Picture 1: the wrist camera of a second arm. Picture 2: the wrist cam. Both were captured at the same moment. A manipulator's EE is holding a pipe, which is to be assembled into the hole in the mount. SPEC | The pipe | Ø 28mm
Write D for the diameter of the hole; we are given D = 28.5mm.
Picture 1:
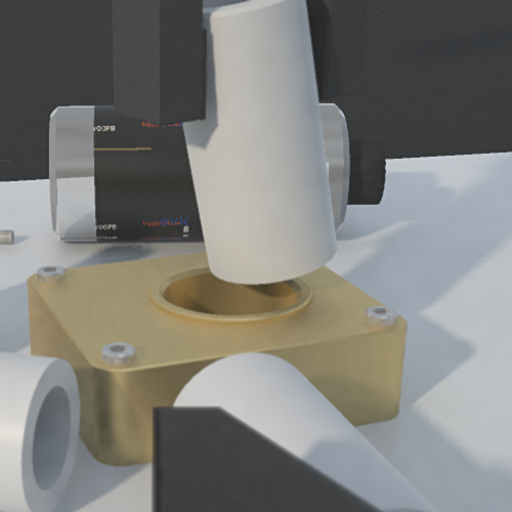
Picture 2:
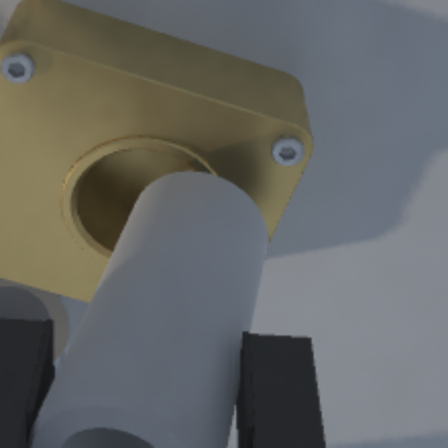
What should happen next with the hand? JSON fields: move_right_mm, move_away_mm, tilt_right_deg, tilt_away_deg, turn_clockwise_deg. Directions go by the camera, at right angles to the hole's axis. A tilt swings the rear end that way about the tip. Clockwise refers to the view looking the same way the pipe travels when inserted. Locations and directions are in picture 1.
{"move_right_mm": -8.9, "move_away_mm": -7.5, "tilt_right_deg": 10, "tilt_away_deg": 5, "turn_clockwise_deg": 0}
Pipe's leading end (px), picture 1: (272, 255)
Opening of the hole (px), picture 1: (230, 289)
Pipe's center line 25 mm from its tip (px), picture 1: (255, 145)
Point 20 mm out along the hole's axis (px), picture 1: (232, 198)
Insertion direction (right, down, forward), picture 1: [0.01, 0.91, 0.42]
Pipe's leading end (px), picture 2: (199, 231)
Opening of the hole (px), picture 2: (143, 209)
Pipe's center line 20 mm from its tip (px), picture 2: (176, 300)
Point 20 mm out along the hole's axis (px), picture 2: (135, 281)
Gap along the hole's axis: 5 mm
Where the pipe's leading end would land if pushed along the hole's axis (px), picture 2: (199, 213)
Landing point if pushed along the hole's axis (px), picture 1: (271, 278)
